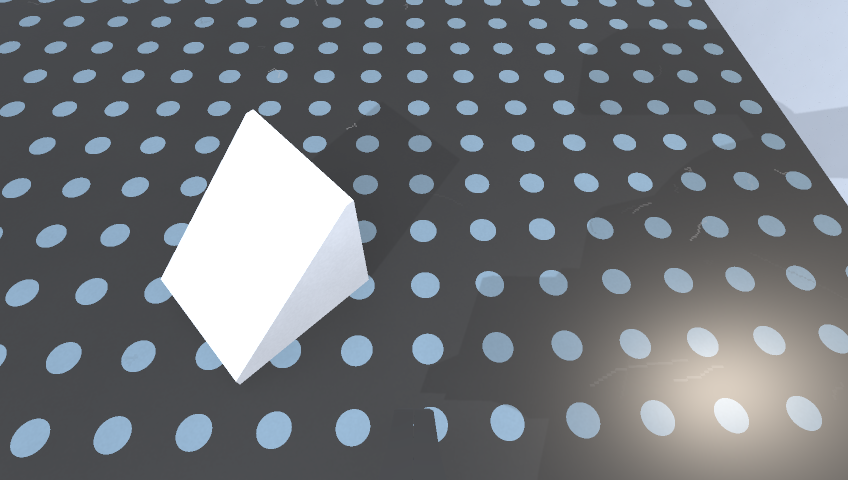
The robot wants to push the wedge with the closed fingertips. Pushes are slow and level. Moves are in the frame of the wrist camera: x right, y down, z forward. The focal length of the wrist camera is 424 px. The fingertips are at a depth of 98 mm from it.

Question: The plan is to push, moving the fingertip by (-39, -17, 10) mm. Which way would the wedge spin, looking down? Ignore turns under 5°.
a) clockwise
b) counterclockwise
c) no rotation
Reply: a

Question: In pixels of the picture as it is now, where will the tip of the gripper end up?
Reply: (260, 329)

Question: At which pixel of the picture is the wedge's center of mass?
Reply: (273, 245)
